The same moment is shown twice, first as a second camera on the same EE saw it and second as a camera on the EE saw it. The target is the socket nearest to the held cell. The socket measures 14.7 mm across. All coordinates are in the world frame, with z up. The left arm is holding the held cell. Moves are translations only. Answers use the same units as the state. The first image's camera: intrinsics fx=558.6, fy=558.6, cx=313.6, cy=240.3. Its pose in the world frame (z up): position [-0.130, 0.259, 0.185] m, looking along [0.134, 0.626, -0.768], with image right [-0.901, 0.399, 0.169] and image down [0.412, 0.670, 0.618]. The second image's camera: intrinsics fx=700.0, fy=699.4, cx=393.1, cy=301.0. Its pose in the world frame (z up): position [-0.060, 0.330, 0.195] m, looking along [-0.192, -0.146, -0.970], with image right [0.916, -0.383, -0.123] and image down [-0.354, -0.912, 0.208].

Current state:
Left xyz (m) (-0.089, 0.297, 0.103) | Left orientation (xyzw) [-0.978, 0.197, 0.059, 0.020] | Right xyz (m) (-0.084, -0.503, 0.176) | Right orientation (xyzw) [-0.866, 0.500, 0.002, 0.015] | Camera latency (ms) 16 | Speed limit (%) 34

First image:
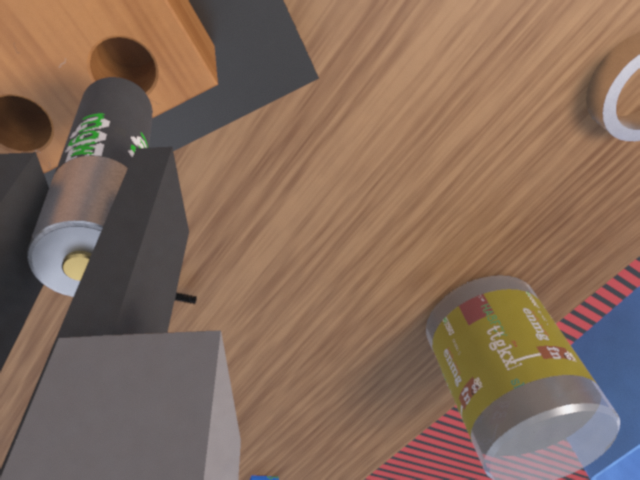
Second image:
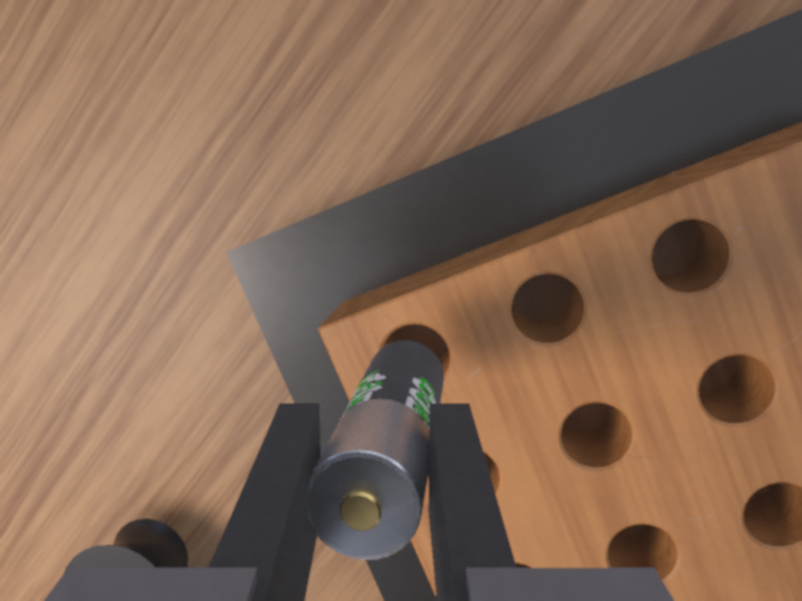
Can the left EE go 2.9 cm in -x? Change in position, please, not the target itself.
(-0.029, 0.000, 0.000)
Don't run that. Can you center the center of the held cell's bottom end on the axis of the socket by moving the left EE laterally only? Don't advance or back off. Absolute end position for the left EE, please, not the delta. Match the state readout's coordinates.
(-0.090, 0.295, 0.103)
